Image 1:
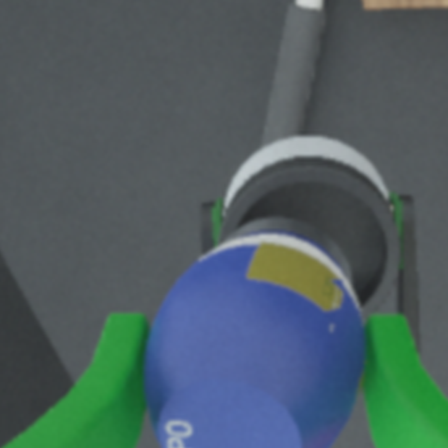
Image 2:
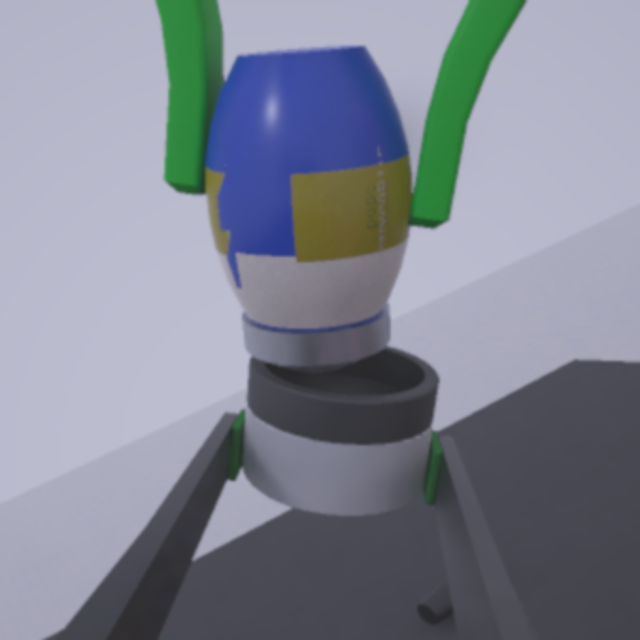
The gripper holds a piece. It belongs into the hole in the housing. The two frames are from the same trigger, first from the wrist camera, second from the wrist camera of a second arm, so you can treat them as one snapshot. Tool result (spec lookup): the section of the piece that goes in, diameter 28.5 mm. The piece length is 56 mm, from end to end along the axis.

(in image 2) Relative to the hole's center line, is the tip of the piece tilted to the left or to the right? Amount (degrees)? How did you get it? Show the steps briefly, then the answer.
Tip at [318, 362]
50 mm back along its center line: [303, 90]
If it were straight, that would be at [345, 90]
The difference has a component of 41.3 px to the left
At about 5.75 px/mm, that's 41.3 / 5.75 = 7.2 mm
Its rear end leans asin(7.2 / 50) = 8° that way, so its tip points to the right
Final answer: Right, 8°
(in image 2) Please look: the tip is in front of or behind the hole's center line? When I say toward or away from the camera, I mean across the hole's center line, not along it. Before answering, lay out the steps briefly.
Image 2: tip at [318, 362], hole at [344, 366]
Image 1: tip at [285, 273], hole at [309, 256]
Let g be the gap along the axis, d the offset away from image 2's camera, and s the offset to the right in image 2
s ≈ -5.2 mm
In image 2 it looks 0.2 mm out along the axis: 0.95 g + 0.32 d = 0.2
In image 1 it looks 3.2 mm out along the axis: 0.39 g - 0.92 d = 3.2
Solving: g = 1.2 mm, d = -3.0 mm
Final answer: In front
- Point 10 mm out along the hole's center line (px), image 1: [310, 276]
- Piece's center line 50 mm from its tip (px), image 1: [237, 415]
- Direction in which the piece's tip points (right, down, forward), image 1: [0.17, -0.48, 0.86]
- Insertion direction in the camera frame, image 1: [0.03, -0.46, 0.89]
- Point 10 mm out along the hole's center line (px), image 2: [349, 317]
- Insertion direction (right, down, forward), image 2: [-0.08, 0.91, 0.42]
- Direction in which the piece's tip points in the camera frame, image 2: [0.07, 0.90, 0.43]
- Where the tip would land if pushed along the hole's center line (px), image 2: [317, 368]
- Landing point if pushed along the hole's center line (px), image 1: [285, 270]
